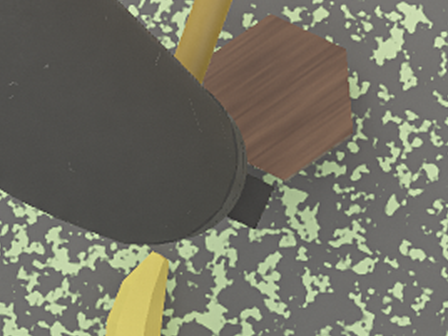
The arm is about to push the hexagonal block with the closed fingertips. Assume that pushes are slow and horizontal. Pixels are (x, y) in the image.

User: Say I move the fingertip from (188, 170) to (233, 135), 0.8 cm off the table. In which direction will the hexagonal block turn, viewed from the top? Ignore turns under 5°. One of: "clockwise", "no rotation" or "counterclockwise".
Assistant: no rotation
